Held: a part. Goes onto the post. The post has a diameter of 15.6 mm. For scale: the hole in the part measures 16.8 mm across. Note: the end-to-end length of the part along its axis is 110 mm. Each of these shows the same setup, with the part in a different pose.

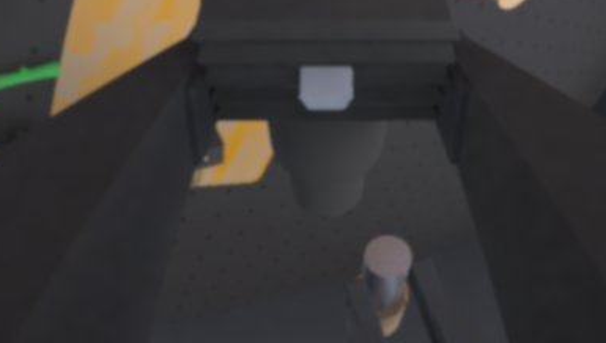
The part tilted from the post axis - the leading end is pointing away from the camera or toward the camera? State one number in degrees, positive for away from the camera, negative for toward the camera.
3
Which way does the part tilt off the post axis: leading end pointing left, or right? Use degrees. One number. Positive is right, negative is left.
0
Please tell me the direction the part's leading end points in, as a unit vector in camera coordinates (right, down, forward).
[-0.02, 0.68, 0.73]

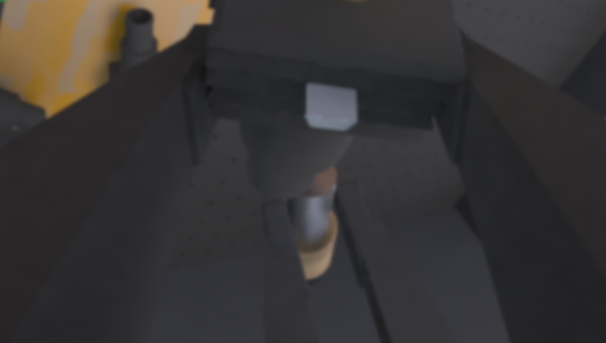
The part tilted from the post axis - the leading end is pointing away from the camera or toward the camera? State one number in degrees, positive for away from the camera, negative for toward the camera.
7
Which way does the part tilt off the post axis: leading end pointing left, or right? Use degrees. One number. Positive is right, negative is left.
-8
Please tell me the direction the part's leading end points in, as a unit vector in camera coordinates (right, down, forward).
[-0.24, 0.58, 0.78]

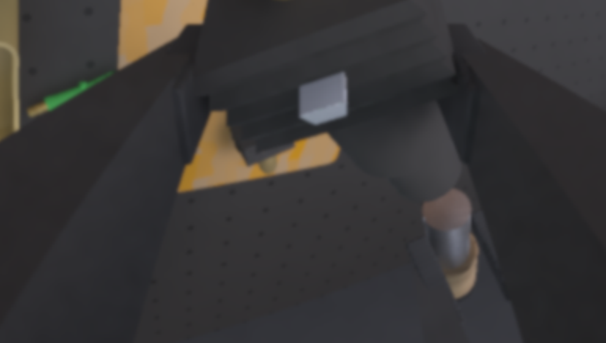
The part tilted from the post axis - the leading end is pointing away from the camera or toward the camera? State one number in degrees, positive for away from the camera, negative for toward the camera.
4
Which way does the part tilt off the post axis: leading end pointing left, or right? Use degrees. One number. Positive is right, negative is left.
14
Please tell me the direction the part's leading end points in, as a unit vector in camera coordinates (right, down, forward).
[0.42, 0.58, 0.69]

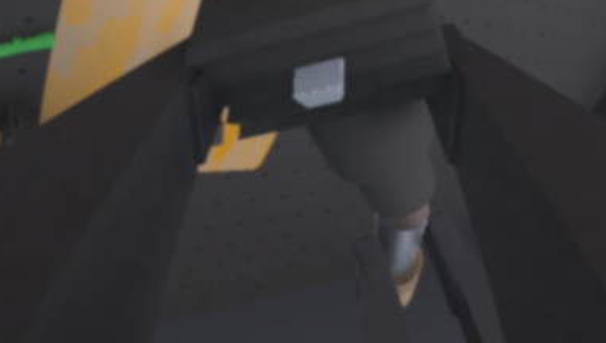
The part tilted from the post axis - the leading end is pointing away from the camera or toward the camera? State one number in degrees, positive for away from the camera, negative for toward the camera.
6
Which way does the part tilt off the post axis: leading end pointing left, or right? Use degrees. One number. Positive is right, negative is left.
18
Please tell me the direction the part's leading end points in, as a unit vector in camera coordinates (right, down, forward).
[0.31, 0.68, 0.67]

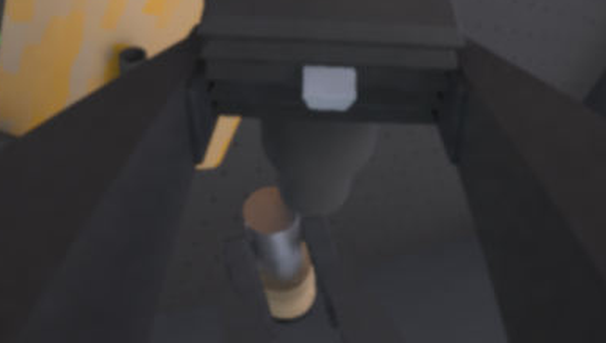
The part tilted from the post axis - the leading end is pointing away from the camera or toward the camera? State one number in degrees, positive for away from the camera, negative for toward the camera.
4
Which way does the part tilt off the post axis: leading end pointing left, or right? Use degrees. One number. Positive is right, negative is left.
-3
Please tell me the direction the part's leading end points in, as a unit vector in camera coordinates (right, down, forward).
[-0.09, 0.68, 0.73]

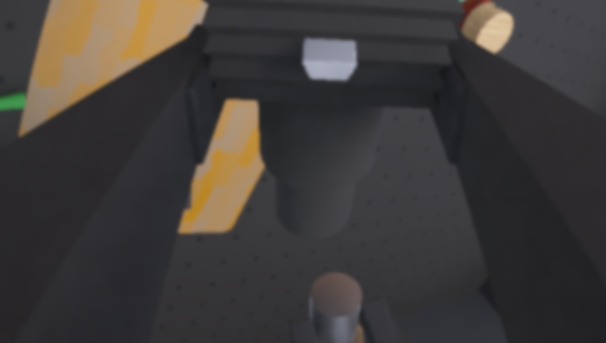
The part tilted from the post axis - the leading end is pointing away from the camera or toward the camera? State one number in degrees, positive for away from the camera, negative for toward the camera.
0
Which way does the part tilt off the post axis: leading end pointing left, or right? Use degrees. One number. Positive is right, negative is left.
-2
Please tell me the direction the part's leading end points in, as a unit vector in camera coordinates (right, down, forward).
[-0.08, 0.79, 0.60]

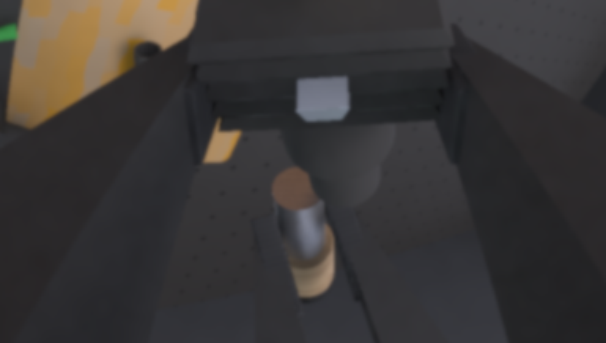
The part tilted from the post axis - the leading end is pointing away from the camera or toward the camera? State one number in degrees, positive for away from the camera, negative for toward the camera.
7
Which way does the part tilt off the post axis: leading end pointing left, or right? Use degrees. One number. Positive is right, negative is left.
5
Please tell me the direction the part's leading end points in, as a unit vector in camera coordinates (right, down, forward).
[0.06, 0.63, 0.78]

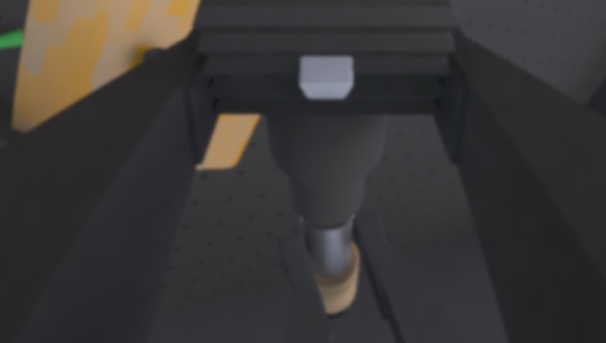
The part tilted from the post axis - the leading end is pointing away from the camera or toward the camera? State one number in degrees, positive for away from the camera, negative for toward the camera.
0
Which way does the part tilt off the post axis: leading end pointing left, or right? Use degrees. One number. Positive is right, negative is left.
0
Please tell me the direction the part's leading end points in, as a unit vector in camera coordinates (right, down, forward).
[-0.02, 0.73, 0.69]
